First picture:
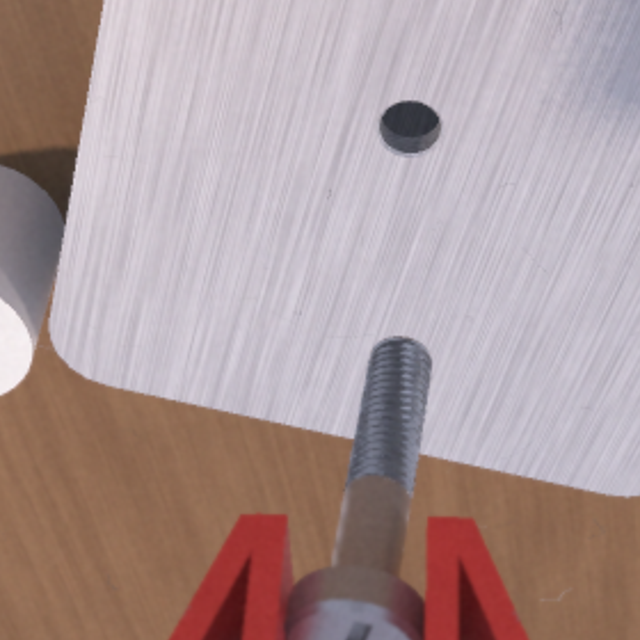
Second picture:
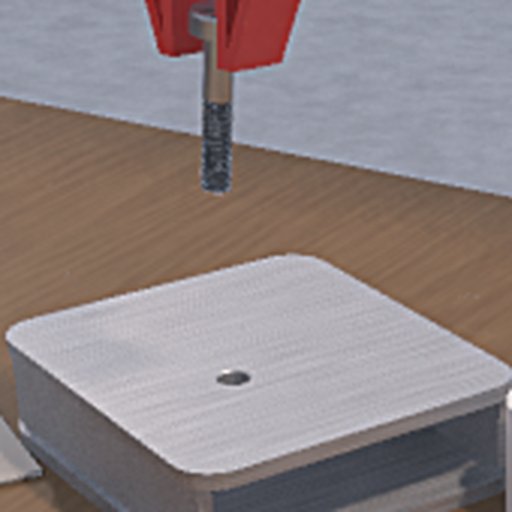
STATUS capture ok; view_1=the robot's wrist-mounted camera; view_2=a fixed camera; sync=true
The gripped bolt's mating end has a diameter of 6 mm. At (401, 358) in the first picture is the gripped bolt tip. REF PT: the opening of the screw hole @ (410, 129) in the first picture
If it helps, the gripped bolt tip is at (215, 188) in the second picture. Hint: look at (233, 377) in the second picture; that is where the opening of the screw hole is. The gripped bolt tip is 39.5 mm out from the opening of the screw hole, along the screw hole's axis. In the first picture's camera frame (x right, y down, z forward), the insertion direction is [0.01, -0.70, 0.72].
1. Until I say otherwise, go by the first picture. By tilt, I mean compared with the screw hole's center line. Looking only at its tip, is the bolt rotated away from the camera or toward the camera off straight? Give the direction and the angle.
Toward the camera, 2°
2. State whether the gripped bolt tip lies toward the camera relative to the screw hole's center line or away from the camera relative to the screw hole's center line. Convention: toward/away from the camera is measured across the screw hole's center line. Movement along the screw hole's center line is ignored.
toward
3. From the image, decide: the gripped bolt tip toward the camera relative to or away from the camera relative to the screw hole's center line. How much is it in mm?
1 mm toward
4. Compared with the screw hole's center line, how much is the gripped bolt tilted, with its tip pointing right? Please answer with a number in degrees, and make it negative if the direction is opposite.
+5
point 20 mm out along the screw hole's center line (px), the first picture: (406, 239)
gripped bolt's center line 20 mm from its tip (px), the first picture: (373, 520)
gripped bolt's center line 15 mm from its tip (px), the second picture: (217, 110)
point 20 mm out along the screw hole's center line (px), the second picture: (226, 283)
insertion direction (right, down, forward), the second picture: [-0.01, 0.82, 0.57]
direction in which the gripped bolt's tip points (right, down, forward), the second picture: [-0.11, 0.80, 0.59]
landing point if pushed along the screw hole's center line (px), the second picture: (229, 379)
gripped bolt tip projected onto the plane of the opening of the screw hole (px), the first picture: (410, 121)
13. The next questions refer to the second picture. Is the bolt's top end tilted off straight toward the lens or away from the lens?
Toward the lens, 2 degrees.
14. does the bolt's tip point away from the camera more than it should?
yes
